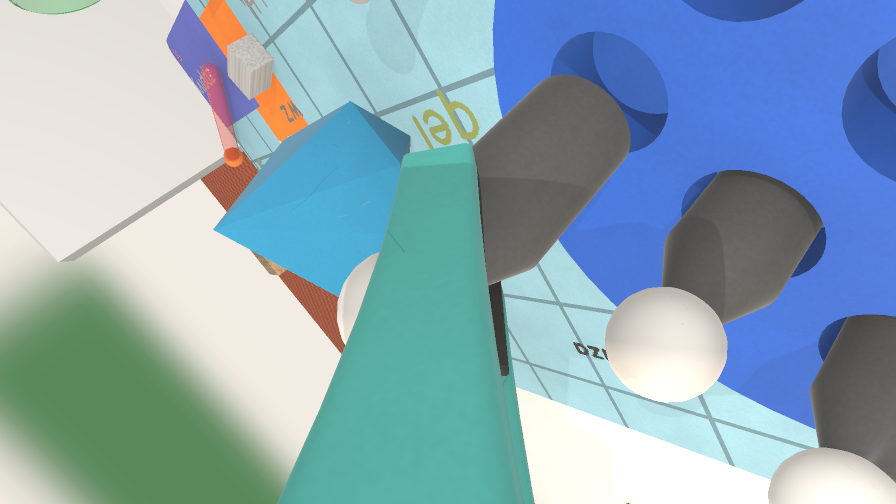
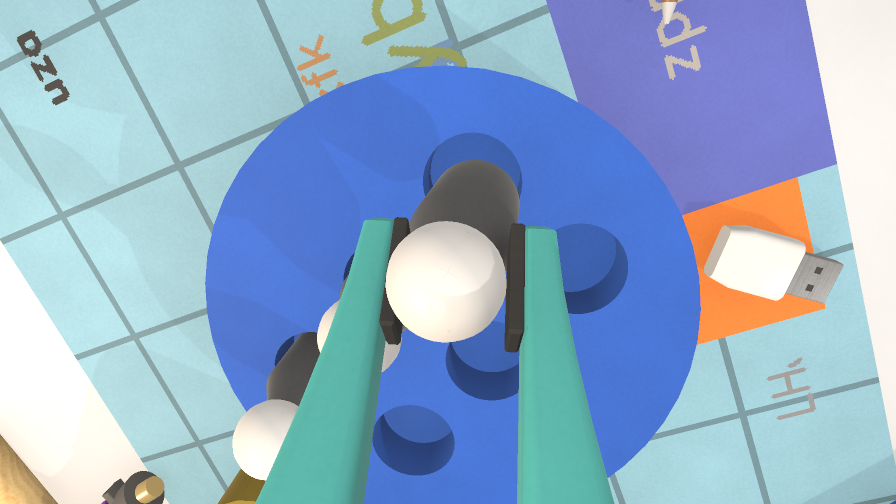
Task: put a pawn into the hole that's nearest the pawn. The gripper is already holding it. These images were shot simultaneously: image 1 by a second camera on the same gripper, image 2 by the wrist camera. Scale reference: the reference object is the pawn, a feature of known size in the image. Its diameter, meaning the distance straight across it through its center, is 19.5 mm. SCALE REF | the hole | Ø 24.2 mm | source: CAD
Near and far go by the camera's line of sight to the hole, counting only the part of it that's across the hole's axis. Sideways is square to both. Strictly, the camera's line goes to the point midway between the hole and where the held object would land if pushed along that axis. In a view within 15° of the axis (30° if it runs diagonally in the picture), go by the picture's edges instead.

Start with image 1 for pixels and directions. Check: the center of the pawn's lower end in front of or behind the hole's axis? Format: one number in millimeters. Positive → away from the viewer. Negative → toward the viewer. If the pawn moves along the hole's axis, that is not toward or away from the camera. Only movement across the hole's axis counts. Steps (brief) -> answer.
Leading end at [578, 125], hole at [605, 96]
Gap along the axis ≈ 11.9 mm
Pushed straight in, it lands at [615, 91]
Its miss has a component of 11.2 px toward the viewer
Scale that way ≈ 4.43 px/mm
Offset = 11.2 / 4.43 = 2.5 mm
Final answer: -2.5
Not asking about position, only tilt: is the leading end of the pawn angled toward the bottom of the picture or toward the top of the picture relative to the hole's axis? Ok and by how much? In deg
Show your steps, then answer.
Leading end at [578, 125]
20 mm back along its center line: [510, 197]
If it were straight, that would be at [505, 191]
The difference has a component of 7.3 px toward the bottom of the picture
At about 6.46 px/mm, that's 7.3 / 6.46 = 1.1 mm
Its rear end leans asin(1.1 / 20) = 3° that way, so its leading end points toward the top of the picture
Final answer: 3° up
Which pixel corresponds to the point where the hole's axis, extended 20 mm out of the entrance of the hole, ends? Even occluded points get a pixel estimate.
[541, 154]
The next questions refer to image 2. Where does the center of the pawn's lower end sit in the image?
[475, 203]
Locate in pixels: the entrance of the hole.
[472, 183]
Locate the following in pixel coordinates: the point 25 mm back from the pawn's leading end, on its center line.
[462, 238]
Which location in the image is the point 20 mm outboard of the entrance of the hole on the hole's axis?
[467, 201]
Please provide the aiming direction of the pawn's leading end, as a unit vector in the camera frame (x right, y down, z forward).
[0.14, -0.34, 0.93]
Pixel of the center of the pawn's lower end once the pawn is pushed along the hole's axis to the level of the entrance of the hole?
[477, 192]
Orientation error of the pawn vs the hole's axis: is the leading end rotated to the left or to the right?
Right
